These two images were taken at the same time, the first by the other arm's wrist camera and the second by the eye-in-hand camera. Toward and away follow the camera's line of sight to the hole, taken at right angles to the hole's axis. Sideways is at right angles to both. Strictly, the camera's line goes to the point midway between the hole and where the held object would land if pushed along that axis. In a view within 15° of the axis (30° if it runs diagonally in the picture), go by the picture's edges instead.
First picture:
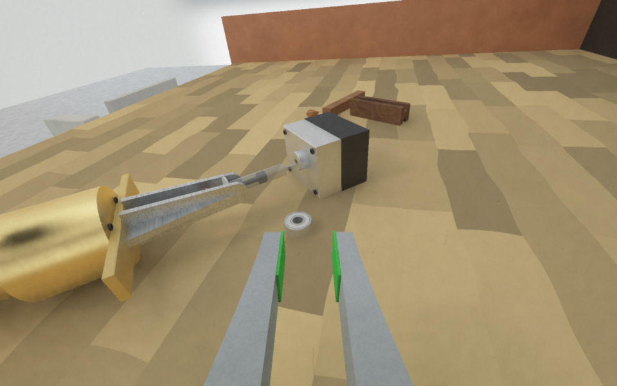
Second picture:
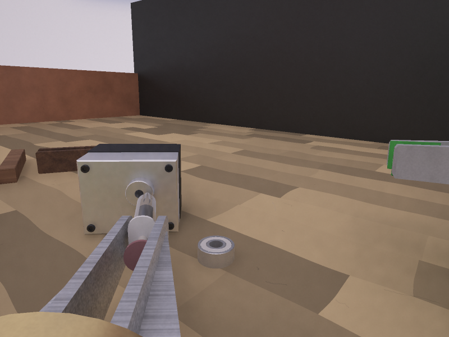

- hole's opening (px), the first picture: (296, 161)
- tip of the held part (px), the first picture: (297, 164)
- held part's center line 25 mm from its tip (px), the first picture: (273, 172)
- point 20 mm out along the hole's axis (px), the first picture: (276, 167)
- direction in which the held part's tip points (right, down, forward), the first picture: [0.81, -0.35, 0.47]
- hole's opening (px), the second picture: (139, 194)
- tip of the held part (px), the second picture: (147, 194)
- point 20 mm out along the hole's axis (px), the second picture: (133, 205)
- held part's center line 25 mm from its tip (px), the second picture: (146, 207)
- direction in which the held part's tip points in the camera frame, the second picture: [-0.21, -0.21, 0.95]
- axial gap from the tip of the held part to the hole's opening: 1.1 mm
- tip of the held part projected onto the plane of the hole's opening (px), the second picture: (147, 194)
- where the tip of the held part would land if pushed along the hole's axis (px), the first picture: (298, 164)
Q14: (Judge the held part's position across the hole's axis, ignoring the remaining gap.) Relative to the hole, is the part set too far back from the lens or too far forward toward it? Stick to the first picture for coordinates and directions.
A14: Too far forward toward the lens, 4.6 mm.
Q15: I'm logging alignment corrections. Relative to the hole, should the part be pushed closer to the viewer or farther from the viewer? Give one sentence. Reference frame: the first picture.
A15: It should be pushed farther from the viewer.
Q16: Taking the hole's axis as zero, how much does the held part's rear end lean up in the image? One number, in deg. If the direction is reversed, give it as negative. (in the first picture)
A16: -1
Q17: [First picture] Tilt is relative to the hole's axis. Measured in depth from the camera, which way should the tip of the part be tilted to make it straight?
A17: Toward the camera
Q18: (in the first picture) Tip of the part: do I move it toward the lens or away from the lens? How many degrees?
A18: Toward the lens, 6°
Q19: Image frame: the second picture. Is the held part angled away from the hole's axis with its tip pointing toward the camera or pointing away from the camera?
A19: away
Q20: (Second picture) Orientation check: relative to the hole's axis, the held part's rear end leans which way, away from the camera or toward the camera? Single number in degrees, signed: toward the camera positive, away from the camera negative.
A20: +5
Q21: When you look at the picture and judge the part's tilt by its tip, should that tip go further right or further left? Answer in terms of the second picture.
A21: The tip should go further right.
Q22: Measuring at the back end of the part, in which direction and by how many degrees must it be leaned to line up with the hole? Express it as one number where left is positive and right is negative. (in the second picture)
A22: +4°
